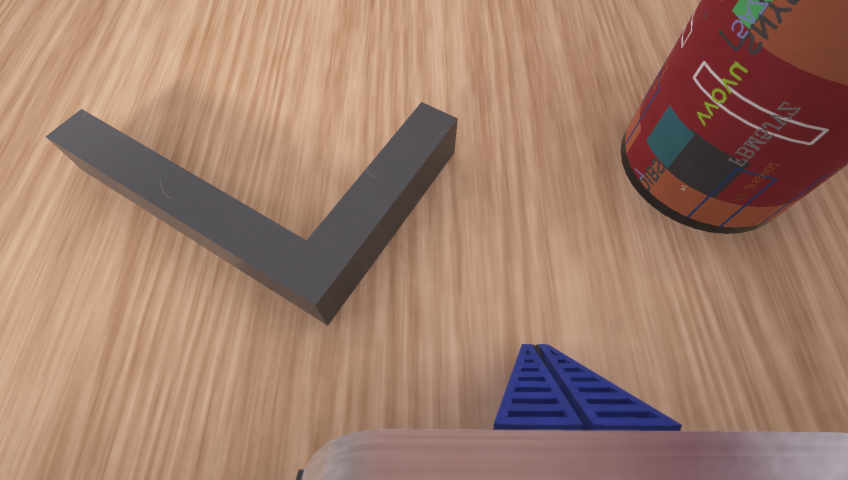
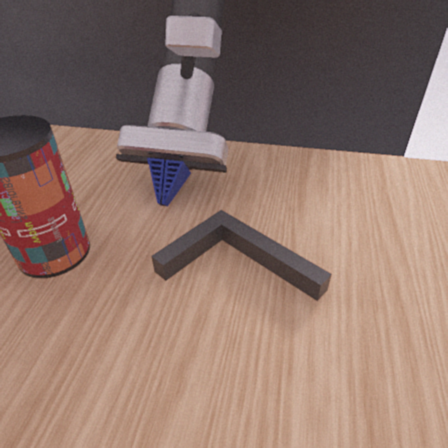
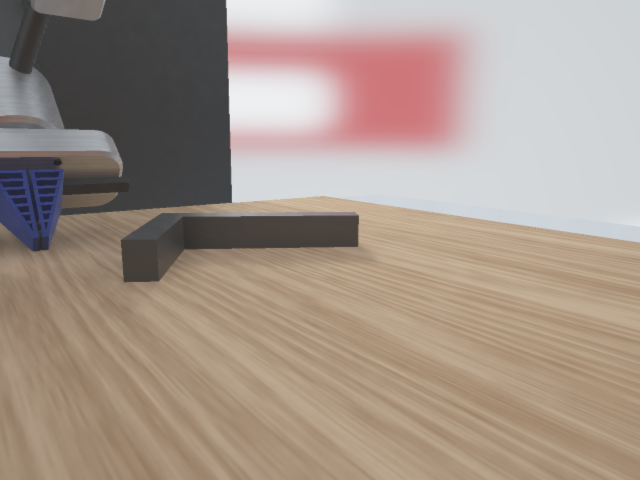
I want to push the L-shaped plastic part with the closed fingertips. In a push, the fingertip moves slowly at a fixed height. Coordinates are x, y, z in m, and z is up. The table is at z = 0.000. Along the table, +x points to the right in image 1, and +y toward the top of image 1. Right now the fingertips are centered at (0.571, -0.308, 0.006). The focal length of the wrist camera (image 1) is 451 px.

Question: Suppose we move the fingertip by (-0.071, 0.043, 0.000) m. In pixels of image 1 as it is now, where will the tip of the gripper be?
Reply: (321, 237)

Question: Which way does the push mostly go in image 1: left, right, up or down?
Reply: left

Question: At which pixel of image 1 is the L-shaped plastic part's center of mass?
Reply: (268, 203)

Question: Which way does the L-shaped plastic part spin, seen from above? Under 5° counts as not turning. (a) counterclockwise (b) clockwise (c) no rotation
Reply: c
